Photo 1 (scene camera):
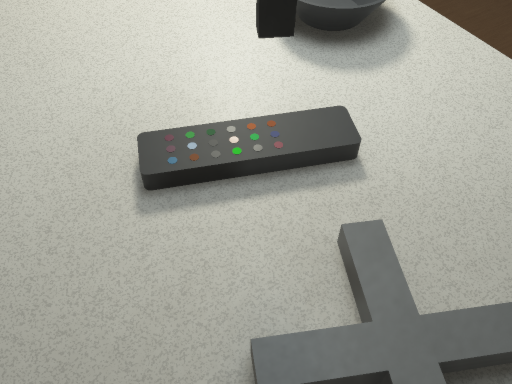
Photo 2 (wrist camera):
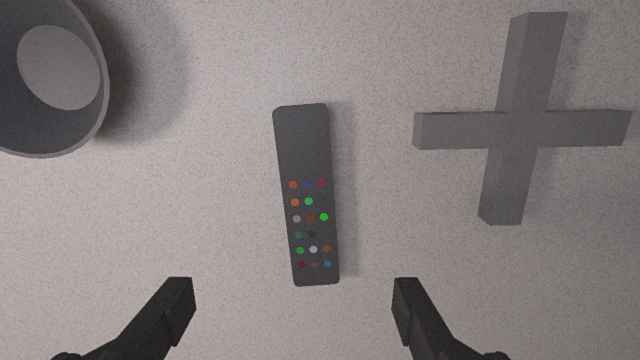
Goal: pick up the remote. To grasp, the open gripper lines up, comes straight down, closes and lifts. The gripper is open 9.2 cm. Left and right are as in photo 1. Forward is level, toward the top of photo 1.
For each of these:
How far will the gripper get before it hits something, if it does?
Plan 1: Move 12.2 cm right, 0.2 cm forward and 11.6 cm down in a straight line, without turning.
All the way
